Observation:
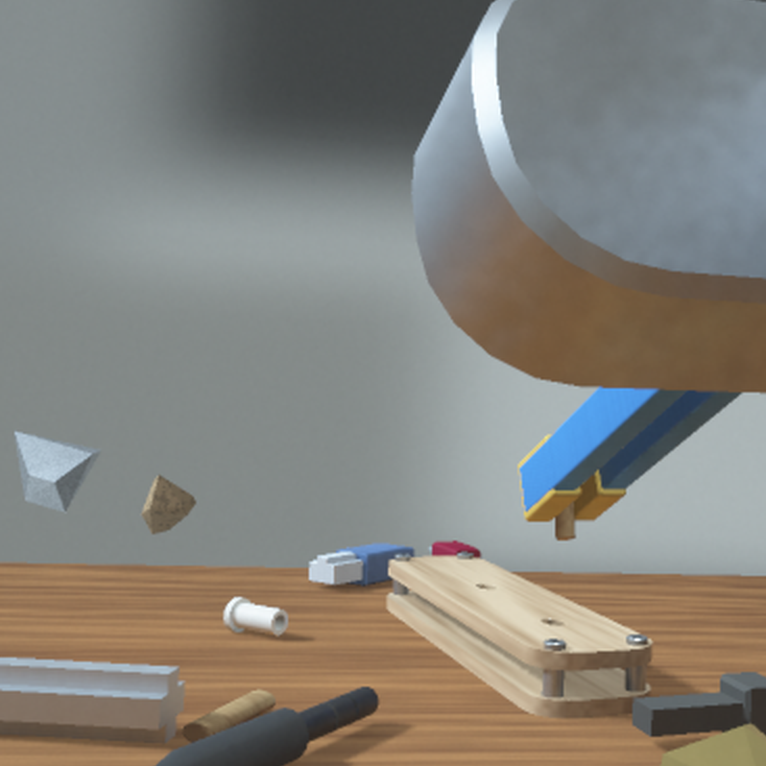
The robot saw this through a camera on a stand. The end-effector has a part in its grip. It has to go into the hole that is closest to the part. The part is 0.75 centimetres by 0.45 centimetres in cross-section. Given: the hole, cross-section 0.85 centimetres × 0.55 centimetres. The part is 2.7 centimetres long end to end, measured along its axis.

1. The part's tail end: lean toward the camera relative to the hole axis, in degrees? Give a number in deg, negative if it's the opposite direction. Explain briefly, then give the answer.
If it were straight, the part would be seen about 82° from end-on
It's seen about 97° from end-on
Its tail end leans 97 - 82 = 15° away from the camera, so its bottom points toward the camera
Answer: -15
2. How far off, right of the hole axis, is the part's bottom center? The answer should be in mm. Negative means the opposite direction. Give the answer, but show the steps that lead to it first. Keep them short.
Bottom at [565, 539], hole at [553, 621]
Gap along the axis ≈ 21.6 mm
Pushed straight in, it lands at [562, 624]
Its miss has a component of 8.3 px right
Scale that way ≈ 3.91 px/mm
Offset = 8.3 / 3.91 = 2.1 mm
Answer: 2.1
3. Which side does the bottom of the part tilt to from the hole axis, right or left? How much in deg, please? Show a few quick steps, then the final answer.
Bottom at [565, 539]
10 mm back along its center line: [563, 499]
If it were straight, that would be at [567, 499]
The difference has a component of 3.6 px left
At about 3.9 px/mm, that's 3.6 / 3.9 = 0.9 mm
Its tail end leans asin(0.9 / 10) = 5° that way, so its bottom points right
Answer: Right, 5°
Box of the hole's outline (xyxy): [542, 618, 565, 625]
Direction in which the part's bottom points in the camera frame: [0.05, 0.96, -0.29]
